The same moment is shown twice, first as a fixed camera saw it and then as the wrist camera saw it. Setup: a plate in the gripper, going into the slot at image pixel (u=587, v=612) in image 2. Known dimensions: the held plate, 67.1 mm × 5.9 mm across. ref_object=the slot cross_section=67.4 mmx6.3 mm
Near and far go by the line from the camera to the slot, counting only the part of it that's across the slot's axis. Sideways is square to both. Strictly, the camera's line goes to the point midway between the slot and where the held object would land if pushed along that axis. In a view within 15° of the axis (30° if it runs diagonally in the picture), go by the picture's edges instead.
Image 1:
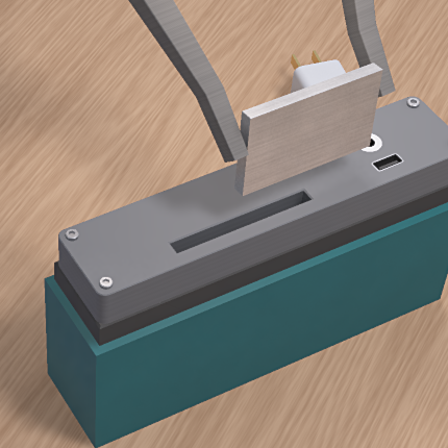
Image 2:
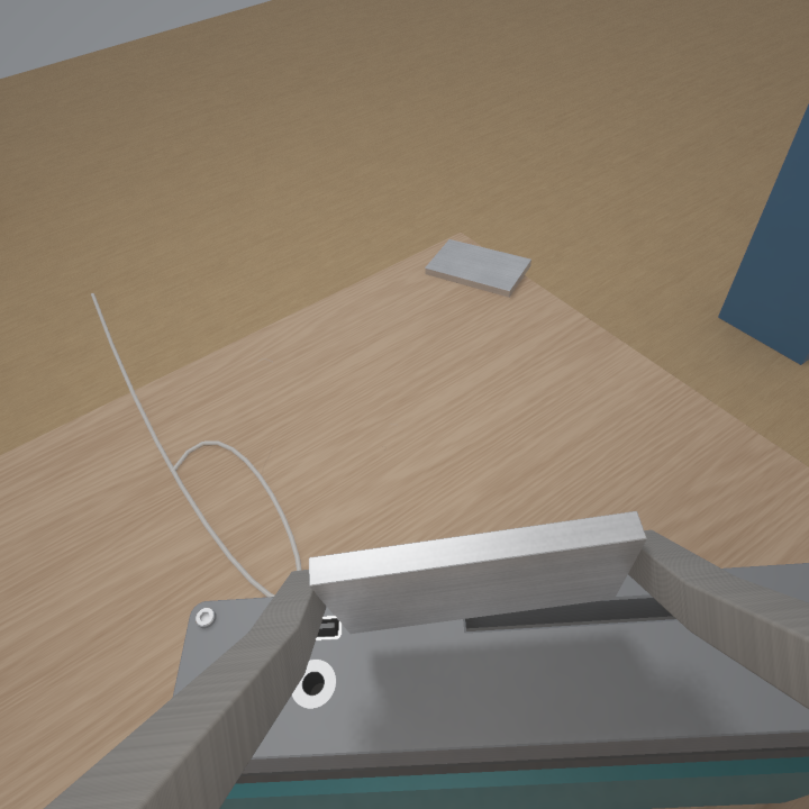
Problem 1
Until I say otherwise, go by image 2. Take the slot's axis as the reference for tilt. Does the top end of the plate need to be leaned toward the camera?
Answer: No
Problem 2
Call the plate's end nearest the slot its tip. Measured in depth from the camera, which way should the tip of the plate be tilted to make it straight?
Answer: Toward the camera
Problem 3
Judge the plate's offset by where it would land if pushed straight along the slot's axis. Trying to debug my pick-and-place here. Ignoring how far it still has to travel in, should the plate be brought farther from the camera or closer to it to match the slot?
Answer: Farther
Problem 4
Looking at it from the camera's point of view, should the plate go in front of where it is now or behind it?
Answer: behind
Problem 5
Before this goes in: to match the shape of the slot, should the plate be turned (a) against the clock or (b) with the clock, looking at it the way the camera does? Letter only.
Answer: b
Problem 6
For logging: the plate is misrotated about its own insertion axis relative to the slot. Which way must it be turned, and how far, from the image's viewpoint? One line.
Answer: clockwise 3 degrees
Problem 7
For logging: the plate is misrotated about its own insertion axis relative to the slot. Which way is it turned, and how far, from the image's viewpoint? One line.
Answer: counterclockwise 3 degrees
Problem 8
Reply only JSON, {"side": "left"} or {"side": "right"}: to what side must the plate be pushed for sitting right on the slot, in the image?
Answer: {"side": "right"}
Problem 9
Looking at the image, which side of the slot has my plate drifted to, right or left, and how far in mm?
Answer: Left, 27 mm
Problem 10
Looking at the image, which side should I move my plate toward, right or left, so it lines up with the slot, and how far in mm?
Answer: Right, 27 mm
